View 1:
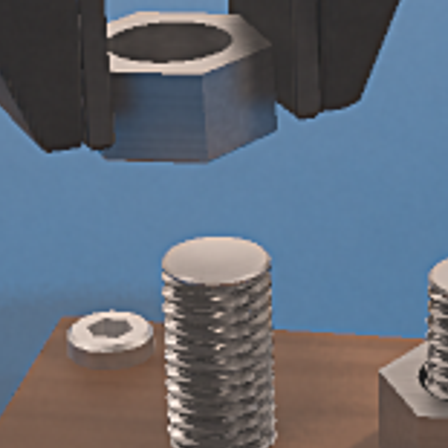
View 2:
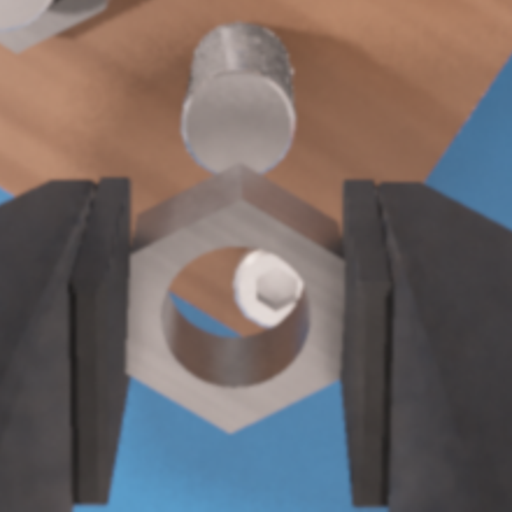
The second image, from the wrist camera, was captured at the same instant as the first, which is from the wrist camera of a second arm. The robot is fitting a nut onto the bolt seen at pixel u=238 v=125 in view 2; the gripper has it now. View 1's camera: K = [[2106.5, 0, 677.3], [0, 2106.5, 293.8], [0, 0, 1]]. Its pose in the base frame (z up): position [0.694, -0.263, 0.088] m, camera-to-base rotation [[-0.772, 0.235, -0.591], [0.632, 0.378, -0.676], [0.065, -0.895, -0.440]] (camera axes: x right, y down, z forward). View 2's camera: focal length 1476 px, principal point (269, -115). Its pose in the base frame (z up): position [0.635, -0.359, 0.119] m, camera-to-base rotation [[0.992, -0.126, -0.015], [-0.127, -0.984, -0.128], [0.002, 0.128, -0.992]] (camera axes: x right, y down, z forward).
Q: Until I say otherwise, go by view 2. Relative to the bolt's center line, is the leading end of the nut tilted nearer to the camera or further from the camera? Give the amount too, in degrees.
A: 1° nearer
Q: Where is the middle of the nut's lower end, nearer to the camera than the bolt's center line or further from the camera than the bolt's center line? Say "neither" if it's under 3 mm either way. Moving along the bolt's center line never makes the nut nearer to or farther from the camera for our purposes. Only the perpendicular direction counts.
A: Further
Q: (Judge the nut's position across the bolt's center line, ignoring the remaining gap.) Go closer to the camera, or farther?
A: Closer.
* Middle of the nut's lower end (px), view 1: (176, 130)
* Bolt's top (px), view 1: (216, 258)
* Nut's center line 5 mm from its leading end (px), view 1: (171, 65)
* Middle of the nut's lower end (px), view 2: (235, 271)
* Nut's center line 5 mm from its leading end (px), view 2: (235, 304)
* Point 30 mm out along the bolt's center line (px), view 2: (226, 306)
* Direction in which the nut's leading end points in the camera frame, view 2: [-0.03, -0.15, 0.99]
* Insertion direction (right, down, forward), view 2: [0.00, -0.13, 0.99]
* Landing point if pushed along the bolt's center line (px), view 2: (237, 231)
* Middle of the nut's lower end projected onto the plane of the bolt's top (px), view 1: (180, 218)
